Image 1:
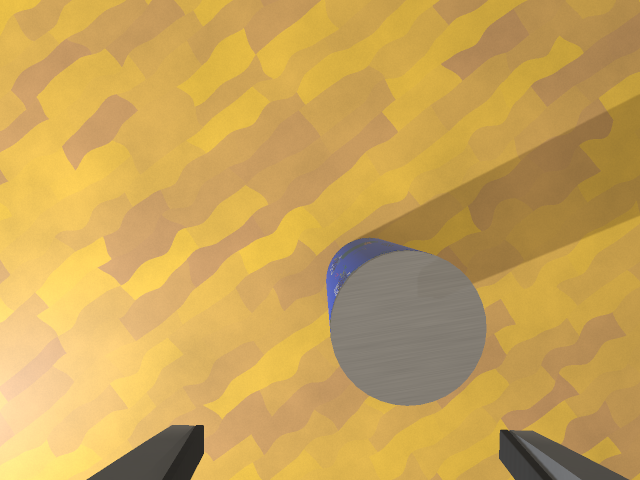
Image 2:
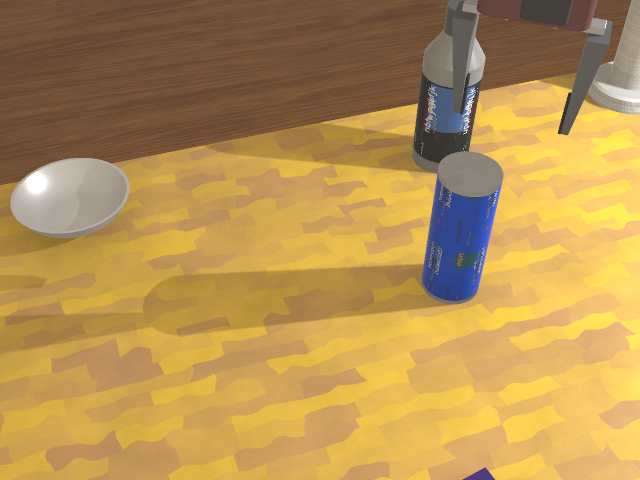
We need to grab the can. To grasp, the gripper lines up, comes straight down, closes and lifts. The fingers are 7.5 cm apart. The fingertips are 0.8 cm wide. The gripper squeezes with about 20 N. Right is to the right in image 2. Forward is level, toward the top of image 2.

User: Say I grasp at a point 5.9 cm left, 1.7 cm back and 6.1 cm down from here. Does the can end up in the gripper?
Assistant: No.
